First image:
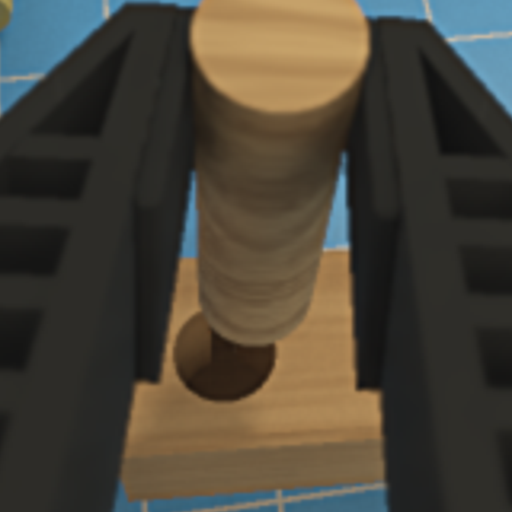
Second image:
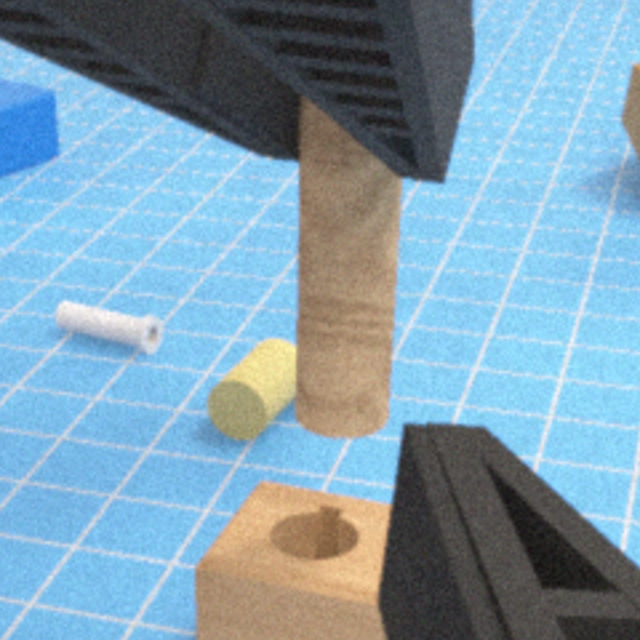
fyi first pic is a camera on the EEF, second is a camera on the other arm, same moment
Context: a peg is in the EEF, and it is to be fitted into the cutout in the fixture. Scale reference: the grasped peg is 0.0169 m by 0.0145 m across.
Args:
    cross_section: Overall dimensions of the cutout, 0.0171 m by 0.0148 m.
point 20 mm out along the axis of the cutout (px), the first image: (223, 301)

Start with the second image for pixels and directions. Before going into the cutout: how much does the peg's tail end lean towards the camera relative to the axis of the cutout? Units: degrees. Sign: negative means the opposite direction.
+2

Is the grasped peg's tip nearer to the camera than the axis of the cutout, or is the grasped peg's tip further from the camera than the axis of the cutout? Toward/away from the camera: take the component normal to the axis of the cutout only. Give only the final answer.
nearer
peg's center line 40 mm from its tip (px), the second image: (351, 165)
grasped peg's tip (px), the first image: (255, 290)
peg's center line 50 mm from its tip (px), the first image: (273, 105)
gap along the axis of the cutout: 22.9 mm

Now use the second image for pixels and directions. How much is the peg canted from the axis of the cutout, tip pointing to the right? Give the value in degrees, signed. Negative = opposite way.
0
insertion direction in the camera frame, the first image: [-0.09, 0.50, 0.86]
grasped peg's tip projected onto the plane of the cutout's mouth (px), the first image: (252, 349)
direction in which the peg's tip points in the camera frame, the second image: [0.01, 0.83, 0.56]
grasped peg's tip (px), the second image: (341, 415)

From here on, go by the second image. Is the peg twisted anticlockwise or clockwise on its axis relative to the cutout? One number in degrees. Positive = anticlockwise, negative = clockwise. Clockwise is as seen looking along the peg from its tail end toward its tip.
-6

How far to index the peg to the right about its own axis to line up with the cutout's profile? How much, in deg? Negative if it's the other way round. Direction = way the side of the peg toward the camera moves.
+6
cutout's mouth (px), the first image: (224, 352)
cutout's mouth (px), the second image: (314, 535)
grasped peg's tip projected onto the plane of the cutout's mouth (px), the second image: (337, 540)
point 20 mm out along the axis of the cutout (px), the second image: (316, 427)

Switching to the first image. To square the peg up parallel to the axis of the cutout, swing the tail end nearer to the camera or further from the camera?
further

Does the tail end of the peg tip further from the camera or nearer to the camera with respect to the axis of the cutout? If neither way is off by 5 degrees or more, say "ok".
ok
